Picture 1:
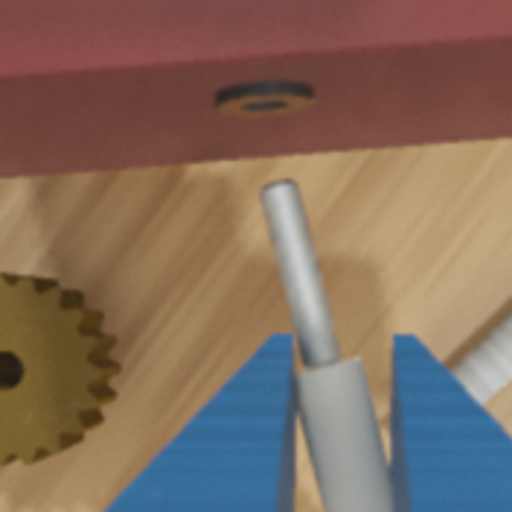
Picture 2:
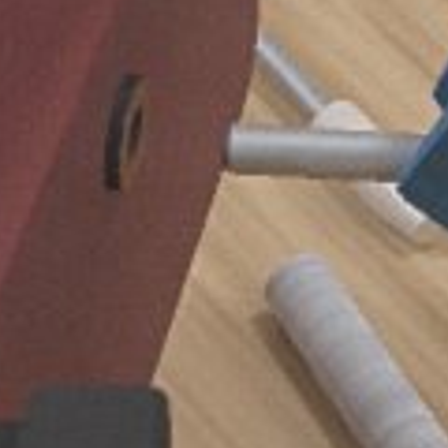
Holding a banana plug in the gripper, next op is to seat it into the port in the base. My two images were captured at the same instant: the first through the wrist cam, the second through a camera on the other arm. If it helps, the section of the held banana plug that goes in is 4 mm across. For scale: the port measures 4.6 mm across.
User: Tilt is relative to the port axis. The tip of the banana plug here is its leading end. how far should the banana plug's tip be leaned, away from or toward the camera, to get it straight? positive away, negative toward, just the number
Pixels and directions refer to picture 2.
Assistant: +7.7°
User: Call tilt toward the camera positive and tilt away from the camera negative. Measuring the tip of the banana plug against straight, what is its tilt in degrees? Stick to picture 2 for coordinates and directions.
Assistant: +7.7°
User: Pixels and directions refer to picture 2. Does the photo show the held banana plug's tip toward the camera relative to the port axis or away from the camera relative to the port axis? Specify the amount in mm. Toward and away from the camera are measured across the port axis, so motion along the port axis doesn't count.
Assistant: away, 0.7 mm
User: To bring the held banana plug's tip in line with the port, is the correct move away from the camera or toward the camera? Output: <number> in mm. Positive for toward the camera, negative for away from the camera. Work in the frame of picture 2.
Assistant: +0.7
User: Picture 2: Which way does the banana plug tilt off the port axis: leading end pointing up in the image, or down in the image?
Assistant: down
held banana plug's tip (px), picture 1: (276, 182)
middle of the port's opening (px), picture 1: (265, 105)
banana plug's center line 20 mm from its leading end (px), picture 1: (329, 386)
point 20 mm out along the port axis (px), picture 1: (282, 319)
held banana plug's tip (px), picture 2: (222, 148)
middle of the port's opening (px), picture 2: (134, 134)
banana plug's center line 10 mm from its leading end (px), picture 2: (348, 155)
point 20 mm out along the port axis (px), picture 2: (381, 175)
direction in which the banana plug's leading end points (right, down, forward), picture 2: [-1.00, -0.05, -0.02]
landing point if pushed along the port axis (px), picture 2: (135, 133)
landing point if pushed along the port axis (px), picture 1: (270, 106)
